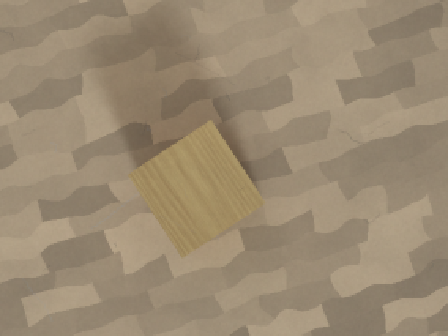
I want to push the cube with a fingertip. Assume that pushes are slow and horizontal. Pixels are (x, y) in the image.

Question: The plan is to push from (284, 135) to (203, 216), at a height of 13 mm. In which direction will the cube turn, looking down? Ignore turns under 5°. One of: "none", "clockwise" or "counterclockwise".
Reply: clockwise
